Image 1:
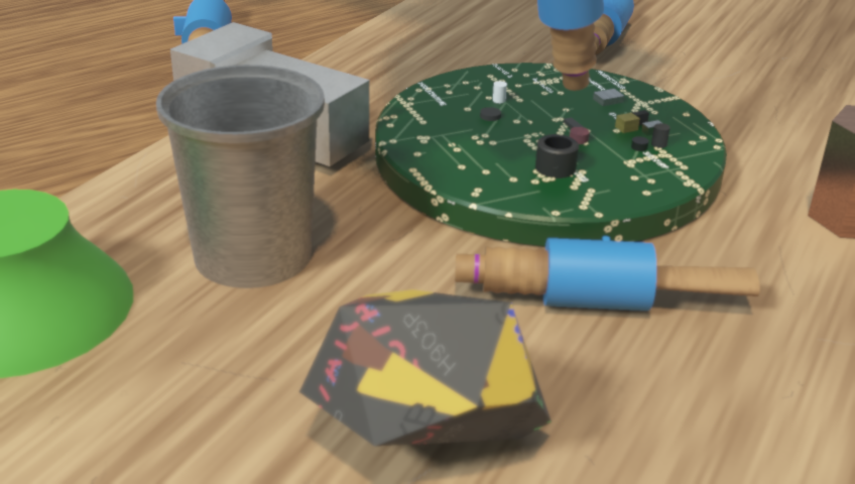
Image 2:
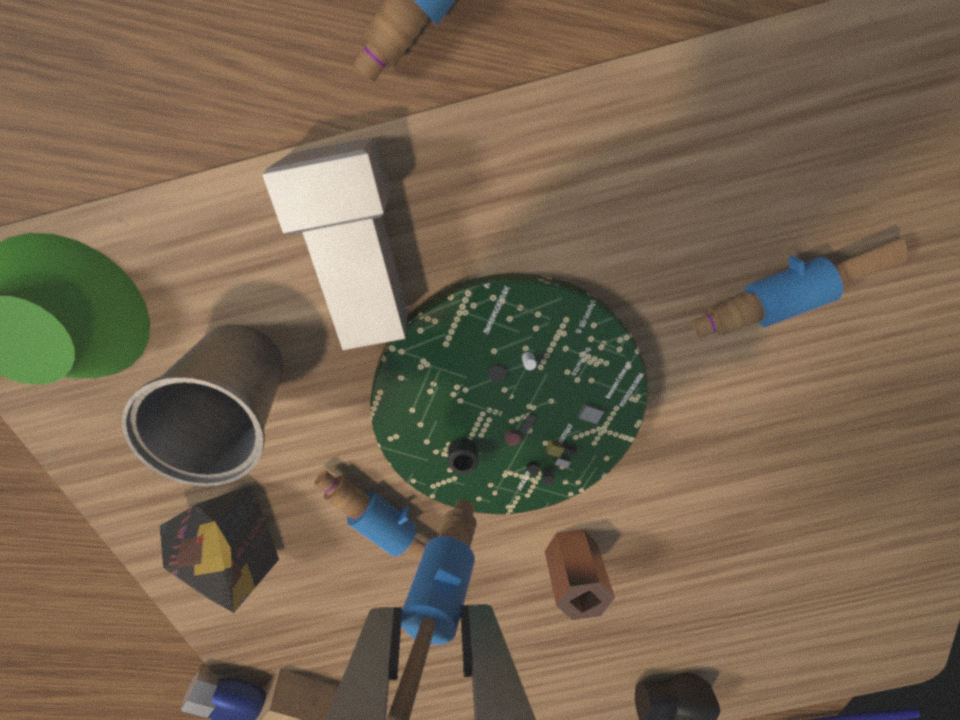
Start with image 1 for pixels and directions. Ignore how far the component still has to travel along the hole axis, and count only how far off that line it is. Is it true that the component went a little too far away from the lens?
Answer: No
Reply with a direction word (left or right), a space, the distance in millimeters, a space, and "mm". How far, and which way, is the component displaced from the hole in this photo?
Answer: right 3 mm
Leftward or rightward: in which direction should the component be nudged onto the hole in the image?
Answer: Leftward
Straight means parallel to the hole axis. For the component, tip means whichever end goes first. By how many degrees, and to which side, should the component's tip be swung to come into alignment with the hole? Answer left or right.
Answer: 9 degrees, left
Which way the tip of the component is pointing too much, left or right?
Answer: It points too much to the right.
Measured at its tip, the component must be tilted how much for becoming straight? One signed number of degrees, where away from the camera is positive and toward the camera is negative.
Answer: -13°
